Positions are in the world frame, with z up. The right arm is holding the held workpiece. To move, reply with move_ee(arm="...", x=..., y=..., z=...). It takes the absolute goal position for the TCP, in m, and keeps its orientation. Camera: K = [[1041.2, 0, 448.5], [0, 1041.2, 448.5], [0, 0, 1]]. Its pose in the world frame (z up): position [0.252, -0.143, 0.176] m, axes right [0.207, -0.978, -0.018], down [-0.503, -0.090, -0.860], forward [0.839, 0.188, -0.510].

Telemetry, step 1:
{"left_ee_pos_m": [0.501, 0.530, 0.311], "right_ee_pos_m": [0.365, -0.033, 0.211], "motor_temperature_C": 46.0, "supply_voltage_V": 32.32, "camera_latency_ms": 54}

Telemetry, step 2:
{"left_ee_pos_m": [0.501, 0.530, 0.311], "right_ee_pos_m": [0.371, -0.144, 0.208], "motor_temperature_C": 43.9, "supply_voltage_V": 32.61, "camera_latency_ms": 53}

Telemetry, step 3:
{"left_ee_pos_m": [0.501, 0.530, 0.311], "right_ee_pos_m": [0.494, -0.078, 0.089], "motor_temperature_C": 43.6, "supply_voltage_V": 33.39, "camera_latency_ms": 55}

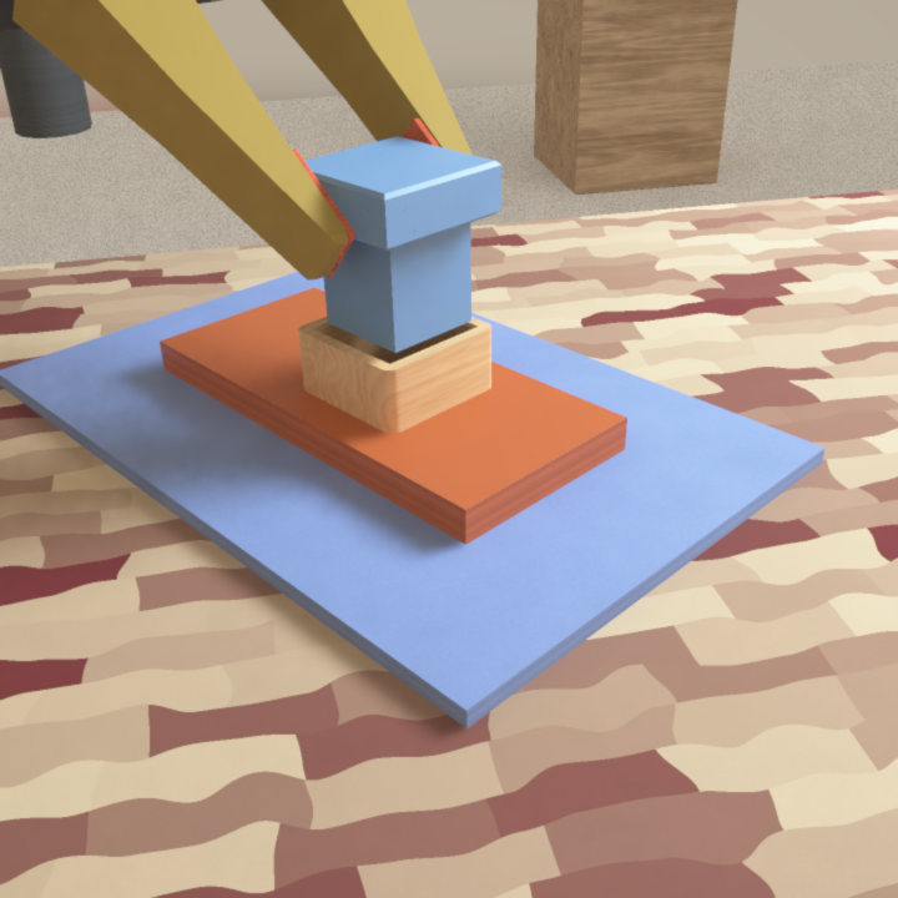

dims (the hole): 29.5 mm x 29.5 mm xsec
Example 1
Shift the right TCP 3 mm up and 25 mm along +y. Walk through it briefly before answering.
Now at [0.494, -0.078, 0.089]
Move by [0.000, 0.025, 0.003]
x: 0.494 + 0.000 = 0.494
y: -0.078 + 0.025 = -0.053
z: 0.089 + 0.003 = 0.092
Answer: move_ee(arm="right", x=0.494, y=-0.053, z=0.092)
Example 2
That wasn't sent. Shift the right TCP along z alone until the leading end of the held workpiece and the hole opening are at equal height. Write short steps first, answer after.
Now at [0.494, -0.078, 0.089]
Move by [0.000, 0.000, -0.001]
x: 0.494 + 0.000 = 0.494
y: -0.078 + 0.000 = -0.078
z: 0.089 - 0.001 = 0.088
Answer: move_ee(arm="right", x=0.494, y=-0.078, z=0.088)
